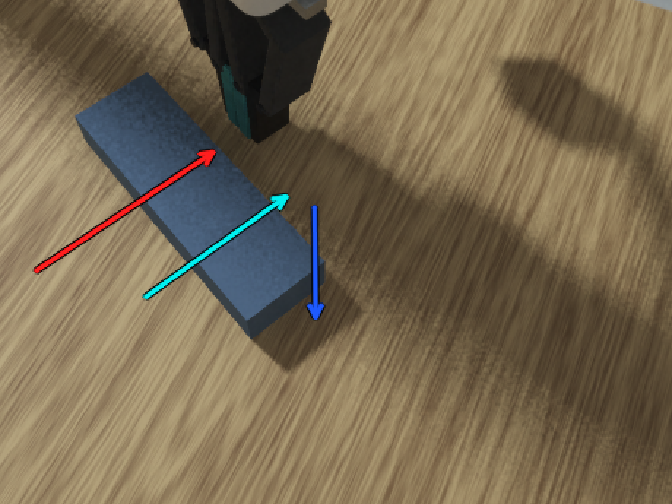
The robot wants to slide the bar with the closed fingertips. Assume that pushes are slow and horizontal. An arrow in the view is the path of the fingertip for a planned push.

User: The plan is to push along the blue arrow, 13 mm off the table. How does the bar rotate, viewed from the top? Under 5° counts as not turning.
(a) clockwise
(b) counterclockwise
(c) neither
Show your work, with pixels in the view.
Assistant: The push goes from (314, 207) to (315, 317).
In the view, it goes mostly down.
The center of mass is at (195, 196). Projected to the push's height, it's at (194, 192).
The push's line passes right of the center of mass.
Pushing down, right of the center of mass, turns it clockwise.
Answer: a
